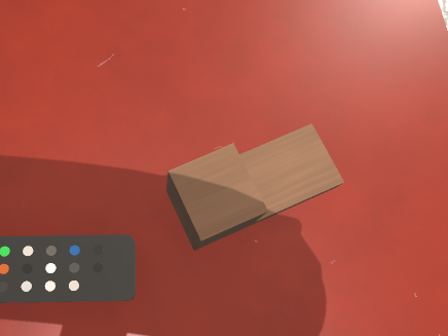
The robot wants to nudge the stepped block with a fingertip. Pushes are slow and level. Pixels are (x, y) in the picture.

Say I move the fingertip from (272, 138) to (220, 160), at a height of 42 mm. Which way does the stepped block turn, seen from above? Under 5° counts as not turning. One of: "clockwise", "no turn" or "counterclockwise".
counterclockwise
